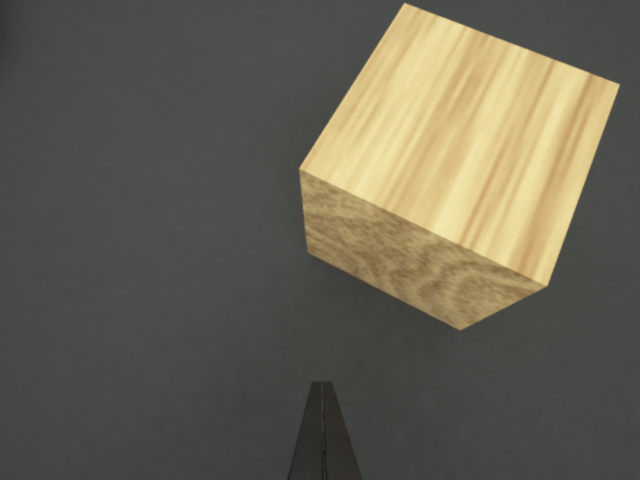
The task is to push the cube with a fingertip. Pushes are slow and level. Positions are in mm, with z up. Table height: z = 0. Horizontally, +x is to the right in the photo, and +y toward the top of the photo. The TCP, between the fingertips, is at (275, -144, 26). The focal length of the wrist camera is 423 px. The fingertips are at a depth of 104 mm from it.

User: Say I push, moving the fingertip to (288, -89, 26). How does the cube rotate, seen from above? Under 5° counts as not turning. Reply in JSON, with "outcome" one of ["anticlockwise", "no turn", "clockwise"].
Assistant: {"outcome": "clockwise"}

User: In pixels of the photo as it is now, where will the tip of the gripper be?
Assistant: (365, 193)

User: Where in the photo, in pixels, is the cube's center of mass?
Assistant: (435, 183)
